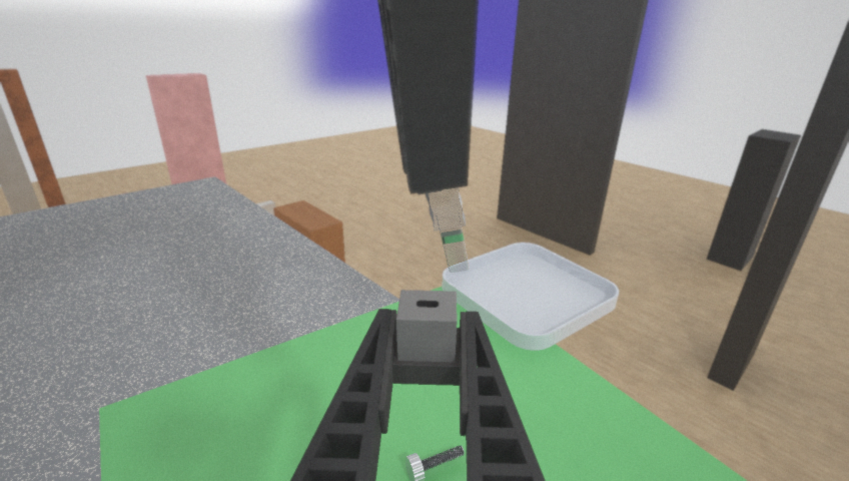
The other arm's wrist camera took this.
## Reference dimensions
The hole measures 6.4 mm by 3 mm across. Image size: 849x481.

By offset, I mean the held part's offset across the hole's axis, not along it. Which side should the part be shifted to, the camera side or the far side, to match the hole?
The camera side, 1.9 mm.
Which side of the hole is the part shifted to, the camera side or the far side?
The far side, 1.9 mm.
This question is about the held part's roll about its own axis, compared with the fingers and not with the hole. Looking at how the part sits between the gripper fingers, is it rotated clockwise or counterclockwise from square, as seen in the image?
Clockwise
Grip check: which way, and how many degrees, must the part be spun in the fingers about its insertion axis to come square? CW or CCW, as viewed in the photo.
CCW 11.0°
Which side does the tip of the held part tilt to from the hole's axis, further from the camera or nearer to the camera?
further
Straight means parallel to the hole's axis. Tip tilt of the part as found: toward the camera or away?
As found, the tip is tilted 2.9° away from the camera.
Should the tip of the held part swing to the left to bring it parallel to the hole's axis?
yes
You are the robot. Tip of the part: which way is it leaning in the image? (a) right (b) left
a
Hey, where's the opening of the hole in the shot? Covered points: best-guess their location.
(427, 303)
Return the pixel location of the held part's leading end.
(459, 269)
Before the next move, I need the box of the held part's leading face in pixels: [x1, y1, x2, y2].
[448, 265, 469, 273]
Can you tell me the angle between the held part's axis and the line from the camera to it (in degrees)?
52.4°
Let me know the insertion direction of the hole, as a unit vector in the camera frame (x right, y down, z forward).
[-0.02, 0.86, 0.51]
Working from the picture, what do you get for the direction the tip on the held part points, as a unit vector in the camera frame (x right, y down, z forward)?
[0.19, 0.82, 0.54]
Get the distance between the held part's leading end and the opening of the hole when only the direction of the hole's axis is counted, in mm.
10.8 mm
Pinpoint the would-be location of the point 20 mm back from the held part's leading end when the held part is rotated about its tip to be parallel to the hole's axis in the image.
(462, 203)
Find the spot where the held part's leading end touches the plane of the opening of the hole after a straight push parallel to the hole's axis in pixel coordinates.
(457, 300)
